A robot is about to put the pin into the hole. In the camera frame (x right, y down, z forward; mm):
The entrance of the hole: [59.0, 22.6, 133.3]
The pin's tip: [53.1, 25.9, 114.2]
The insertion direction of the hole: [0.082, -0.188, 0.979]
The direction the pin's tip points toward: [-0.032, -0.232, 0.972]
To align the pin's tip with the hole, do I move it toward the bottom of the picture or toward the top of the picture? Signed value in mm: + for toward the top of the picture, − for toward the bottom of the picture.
0

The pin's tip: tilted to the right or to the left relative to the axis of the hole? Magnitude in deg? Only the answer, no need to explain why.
Left, 6.5°

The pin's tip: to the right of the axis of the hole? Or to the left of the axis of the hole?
Left

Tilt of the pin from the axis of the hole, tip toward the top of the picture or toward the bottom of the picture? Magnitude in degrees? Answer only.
Up, 2.5°
